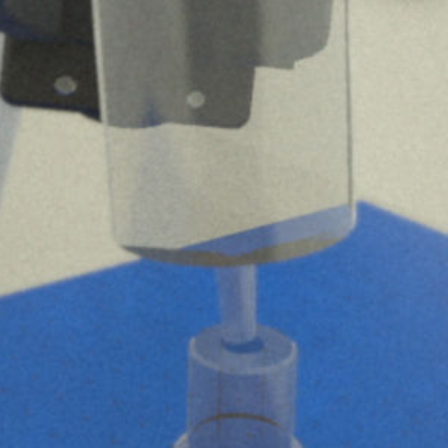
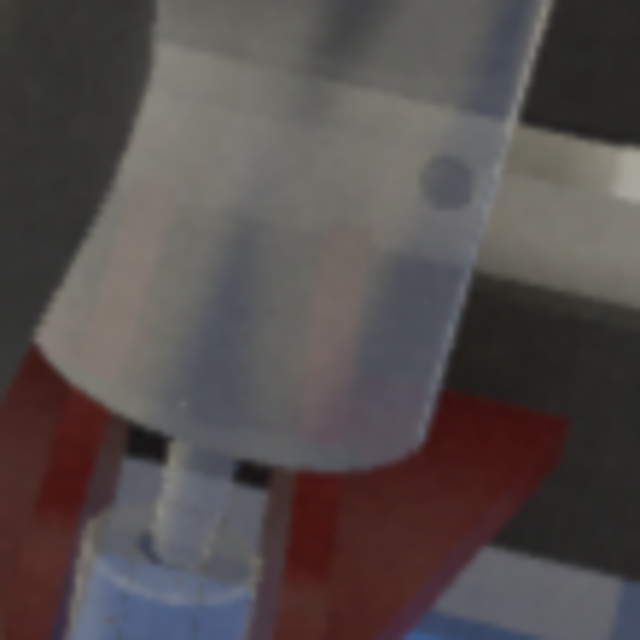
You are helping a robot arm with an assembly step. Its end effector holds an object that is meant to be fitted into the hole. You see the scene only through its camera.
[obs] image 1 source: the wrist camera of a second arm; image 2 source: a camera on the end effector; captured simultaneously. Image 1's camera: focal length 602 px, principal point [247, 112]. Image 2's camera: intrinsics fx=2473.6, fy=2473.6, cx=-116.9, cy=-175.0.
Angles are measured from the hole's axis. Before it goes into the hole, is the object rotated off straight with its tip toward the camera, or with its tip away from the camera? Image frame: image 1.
It's rotated with its tip away from the camera.
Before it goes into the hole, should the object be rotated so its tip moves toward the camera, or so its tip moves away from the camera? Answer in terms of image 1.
It should be rotated so its tip moves toward the camera.
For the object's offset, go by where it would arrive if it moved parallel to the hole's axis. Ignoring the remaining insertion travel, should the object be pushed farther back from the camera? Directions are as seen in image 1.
No.
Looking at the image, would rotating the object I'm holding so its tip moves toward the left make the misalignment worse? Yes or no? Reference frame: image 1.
No
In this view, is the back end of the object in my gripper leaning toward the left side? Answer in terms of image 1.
Yes
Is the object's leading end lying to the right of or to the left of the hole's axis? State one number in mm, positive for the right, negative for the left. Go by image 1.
-0.4
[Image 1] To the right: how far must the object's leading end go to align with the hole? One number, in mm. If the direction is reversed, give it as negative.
0.4
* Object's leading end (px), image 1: [239, 335]
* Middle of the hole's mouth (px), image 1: [243, 343]
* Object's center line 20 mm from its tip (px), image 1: [229, 142]
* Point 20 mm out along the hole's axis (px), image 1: [250, 144]
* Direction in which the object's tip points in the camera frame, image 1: [0.04, 0.99, 0.15]
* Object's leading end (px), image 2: [177, 553]
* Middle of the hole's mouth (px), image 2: [172, 547]
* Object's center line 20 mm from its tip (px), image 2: [259, 248]
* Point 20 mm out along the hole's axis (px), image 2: [223, 248]
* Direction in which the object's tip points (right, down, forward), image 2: [-0.21, 0.95, 0.22]
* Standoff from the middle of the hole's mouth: 0.3 mm
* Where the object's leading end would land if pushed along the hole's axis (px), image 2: [176, 558]
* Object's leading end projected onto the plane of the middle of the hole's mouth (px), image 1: [239, 338]
